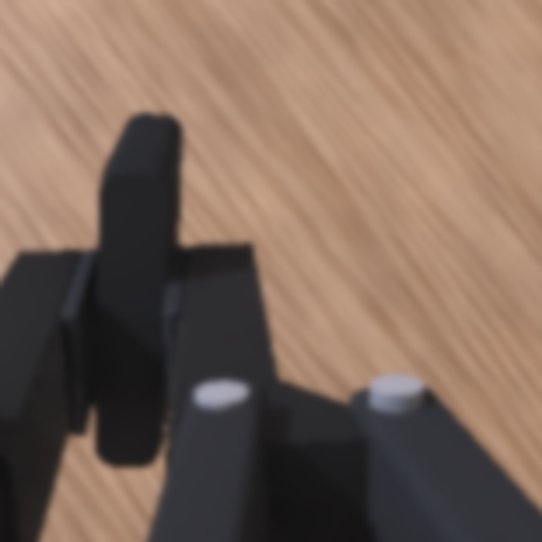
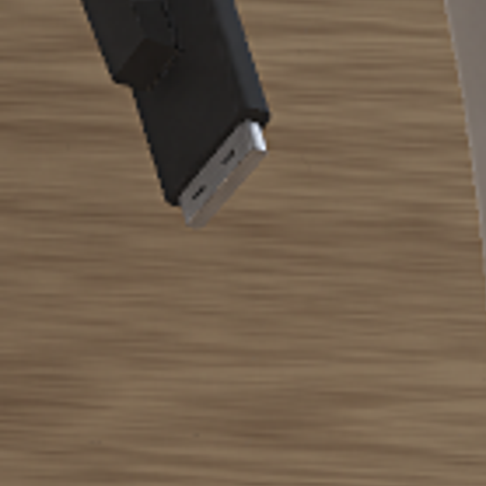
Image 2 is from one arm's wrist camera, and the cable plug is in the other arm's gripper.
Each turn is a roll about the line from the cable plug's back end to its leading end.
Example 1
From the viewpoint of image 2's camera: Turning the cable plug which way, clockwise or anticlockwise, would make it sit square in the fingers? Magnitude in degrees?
Clockwise, 5 degrees
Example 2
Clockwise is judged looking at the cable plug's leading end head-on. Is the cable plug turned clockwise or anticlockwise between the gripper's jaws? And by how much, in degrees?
Anticlockwise, 5 degrees
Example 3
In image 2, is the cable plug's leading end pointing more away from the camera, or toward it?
Toward
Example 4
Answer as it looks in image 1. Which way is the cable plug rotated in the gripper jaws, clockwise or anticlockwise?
Clockwise
